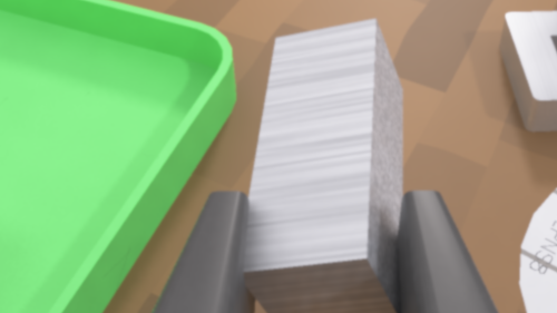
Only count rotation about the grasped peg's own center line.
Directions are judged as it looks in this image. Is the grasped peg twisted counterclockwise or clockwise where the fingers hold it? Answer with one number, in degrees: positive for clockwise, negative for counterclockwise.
-18
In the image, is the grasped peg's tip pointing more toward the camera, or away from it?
away
